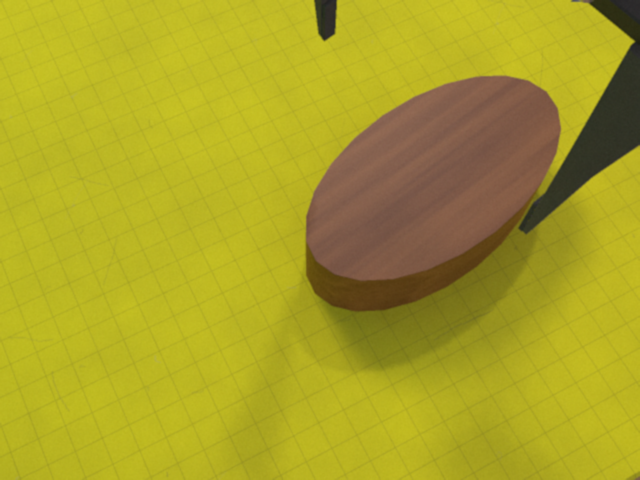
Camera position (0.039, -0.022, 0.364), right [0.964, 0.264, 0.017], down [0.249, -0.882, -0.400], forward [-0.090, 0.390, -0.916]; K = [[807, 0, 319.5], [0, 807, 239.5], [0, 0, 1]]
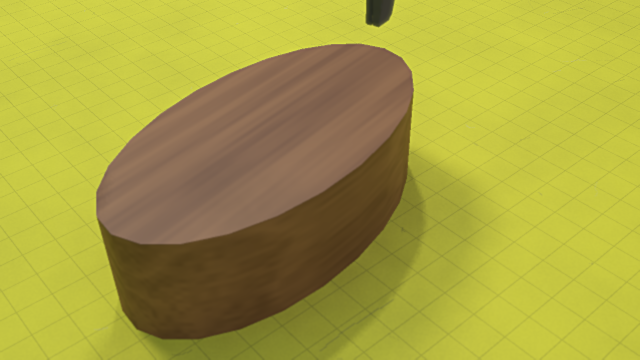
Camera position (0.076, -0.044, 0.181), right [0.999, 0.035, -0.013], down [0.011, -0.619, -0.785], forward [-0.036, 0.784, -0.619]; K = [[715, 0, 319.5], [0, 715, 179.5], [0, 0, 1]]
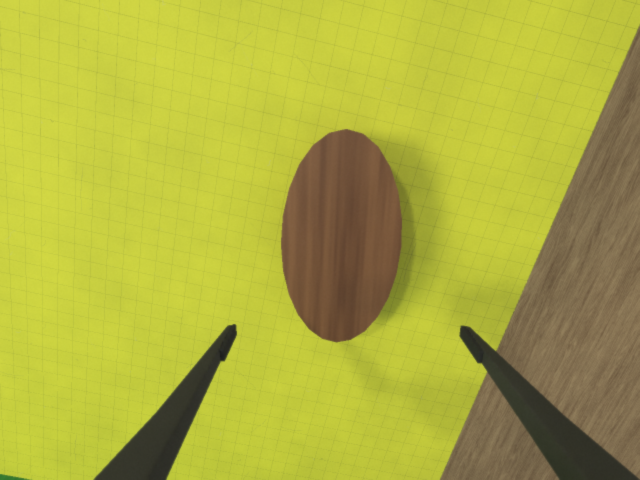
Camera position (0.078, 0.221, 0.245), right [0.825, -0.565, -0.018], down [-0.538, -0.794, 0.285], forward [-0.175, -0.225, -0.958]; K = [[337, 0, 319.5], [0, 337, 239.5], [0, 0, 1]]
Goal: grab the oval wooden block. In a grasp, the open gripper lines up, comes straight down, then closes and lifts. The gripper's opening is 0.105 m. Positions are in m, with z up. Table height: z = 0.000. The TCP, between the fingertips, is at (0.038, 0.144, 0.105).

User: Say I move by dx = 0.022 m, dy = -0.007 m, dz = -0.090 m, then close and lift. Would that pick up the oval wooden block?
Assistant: No

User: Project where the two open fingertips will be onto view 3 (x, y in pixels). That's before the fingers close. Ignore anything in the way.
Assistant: (297, 255) and (443, 255)

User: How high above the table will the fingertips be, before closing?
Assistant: 0.015 m
